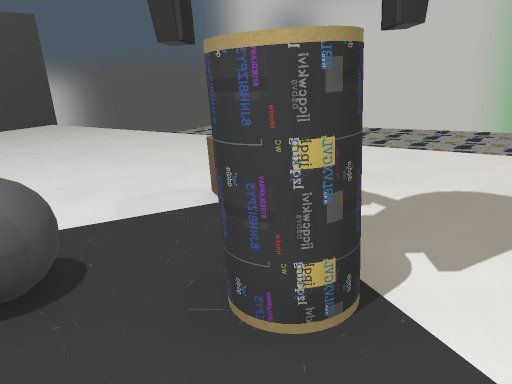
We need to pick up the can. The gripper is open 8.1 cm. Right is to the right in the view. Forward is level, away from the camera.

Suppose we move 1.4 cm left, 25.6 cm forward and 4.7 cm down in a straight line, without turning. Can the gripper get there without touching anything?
Yes.
